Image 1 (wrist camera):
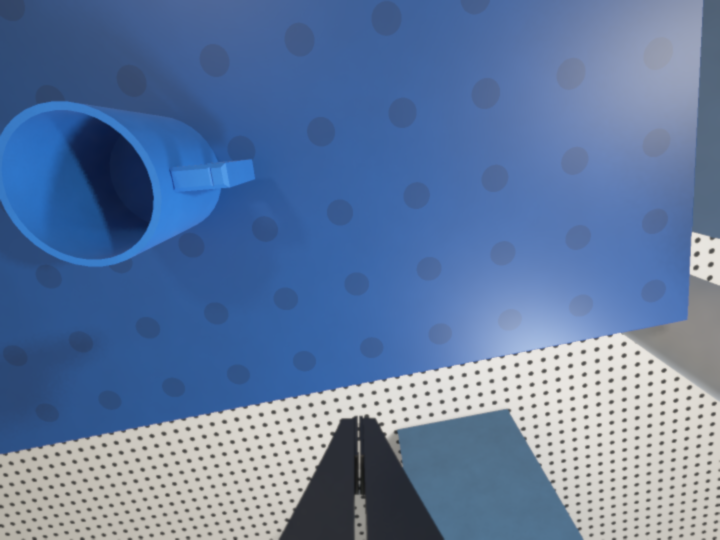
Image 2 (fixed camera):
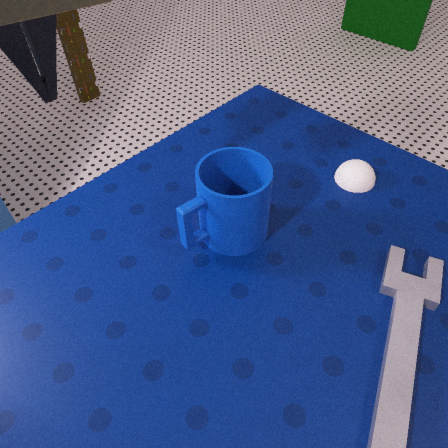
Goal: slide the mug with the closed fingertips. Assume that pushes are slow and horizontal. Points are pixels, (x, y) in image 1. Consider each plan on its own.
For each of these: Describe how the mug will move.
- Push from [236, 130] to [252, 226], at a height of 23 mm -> It slides, and turns clockwise by about 45° (seen from above).
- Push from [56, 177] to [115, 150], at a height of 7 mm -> It slides, and turns clockwise by about 20° (seen from above).
